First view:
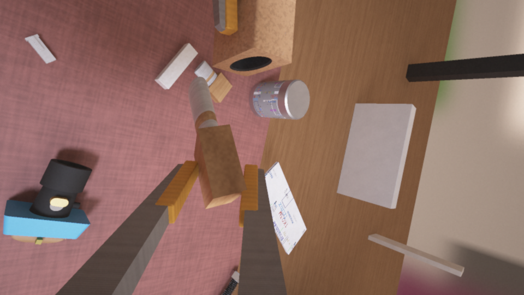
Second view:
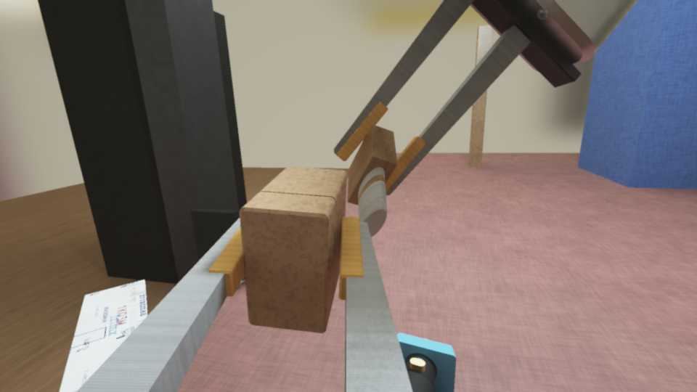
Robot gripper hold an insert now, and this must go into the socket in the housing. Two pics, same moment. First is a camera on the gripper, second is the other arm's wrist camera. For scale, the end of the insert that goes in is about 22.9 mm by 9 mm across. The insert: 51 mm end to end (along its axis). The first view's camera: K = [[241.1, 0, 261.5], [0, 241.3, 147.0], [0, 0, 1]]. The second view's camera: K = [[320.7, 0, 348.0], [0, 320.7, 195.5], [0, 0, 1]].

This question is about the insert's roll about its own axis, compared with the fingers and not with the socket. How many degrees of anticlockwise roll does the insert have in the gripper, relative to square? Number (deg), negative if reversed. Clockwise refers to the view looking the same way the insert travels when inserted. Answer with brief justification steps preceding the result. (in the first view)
Across its leading end, its midline runs from [188, 91] to [207, 90]
Square in the fingers, that would run from [188, 92] to [207, 88]
So it's rolled about 14° clockwise
Answer: -14
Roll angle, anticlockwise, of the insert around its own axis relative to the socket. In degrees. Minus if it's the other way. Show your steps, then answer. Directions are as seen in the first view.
Across its leading end, its midline runs from [188, 91] to [207, 90]
Matched to the socket, that would run from [189, 89] to [206, 91]
So it's rolled about 20° anticlockwise
Answer: 20
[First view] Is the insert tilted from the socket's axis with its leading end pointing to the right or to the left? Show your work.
Leading end at [197, 90]
50 mm back along its center line: [223, 198]
If it were straight, that would be at [190, 199]
The difference has a component of 33.8 px to the right
At about 2.37 px/mm, that's 33.8 / 2.37 = 14.3 mm
Its tail end leans asin(14.3 / 50) = 17° that way, so its leading end points to the left
Answer: Left
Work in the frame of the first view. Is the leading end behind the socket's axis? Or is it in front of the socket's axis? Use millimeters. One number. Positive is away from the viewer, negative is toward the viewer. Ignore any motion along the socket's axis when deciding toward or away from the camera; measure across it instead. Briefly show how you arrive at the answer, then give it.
The first view: leading end at [197, 90], socket at [249, 64]
The second view: leading end at [372, 225], socket at [315, 215]
Let g be the gap along the axis, d the offset away from the first view's camera, and s the offset to the right in the first view
s ≈ -23.1 mm
In the first view it looks 13.5 mm out along the axis: 0.95 g + 0.31 d + 0.03 s = 13.5
In the second view it looks 7.0 mm out along the axis: 0.45 g - 0.89 d + 0.09 s = 7.0
Solving: g = 15.7 mm, d = -2.3 mm
Answer: -2.3
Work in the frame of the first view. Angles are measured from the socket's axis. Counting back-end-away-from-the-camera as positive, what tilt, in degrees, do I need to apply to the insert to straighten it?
19 degrees
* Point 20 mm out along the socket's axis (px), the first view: [246, 105]
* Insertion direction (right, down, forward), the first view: [0.07, -1.00, -0.01]
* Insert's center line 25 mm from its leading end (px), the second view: [370, 184]
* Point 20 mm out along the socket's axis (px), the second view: [324, 196]
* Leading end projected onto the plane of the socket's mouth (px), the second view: [370, 243]
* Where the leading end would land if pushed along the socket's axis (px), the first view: [200, 56]
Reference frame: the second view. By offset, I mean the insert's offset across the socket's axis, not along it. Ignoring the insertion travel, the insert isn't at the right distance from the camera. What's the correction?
Bring it closer to the camera.
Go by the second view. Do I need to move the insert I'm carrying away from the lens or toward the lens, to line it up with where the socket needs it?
I need to move it toward the lens.
